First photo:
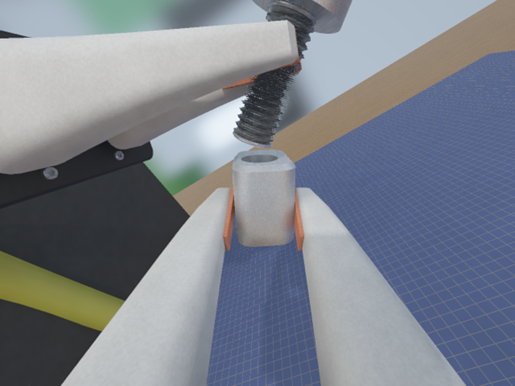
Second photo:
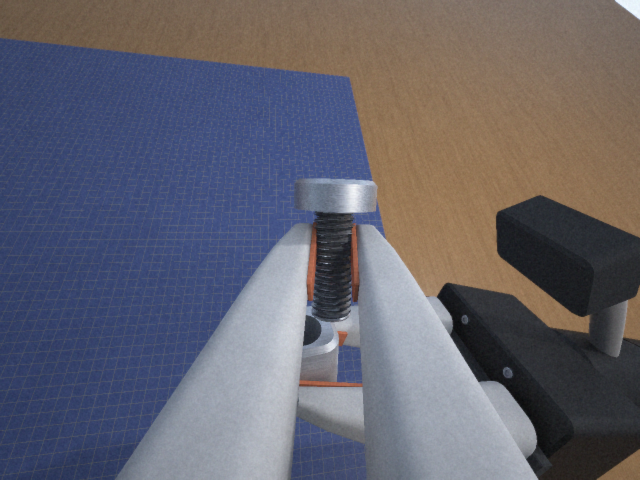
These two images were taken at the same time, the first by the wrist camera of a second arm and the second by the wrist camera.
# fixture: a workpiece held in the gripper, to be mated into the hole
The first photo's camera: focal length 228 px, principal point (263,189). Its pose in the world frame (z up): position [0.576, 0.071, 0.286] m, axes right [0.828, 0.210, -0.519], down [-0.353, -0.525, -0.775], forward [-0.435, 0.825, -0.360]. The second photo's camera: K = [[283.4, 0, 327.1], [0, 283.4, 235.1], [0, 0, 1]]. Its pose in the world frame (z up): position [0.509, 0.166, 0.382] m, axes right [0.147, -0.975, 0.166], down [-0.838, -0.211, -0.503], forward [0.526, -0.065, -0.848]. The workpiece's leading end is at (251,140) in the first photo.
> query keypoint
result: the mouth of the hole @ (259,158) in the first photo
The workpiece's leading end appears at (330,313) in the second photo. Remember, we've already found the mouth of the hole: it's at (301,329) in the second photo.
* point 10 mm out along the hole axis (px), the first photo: (258,135)
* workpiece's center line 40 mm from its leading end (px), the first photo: (291,17)
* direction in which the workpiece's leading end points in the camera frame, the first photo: [-0.33, 0.86, 0.40]
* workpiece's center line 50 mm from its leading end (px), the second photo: (335,185)
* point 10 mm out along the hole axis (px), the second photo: (301,311)
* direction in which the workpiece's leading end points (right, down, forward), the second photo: [-0.03, 0.99, 0.16]
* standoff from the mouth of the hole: 9.5 mm
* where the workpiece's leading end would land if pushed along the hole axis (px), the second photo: (330,330)
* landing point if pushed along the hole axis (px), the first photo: (252,164)
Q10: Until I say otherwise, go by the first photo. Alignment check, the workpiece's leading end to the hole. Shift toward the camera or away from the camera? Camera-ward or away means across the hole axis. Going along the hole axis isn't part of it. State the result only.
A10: away
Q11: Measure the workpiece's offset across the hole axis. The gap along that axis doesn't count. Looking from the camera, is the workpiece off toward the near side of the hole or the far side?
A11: Near side
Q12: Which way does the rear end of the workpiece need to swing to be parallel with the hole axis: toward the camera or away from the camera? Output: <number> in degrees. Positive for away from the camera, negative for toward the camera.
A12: 6
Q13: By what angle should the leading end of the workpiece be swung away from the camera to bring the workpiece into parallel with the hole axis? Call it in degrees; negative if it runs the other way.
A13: -6
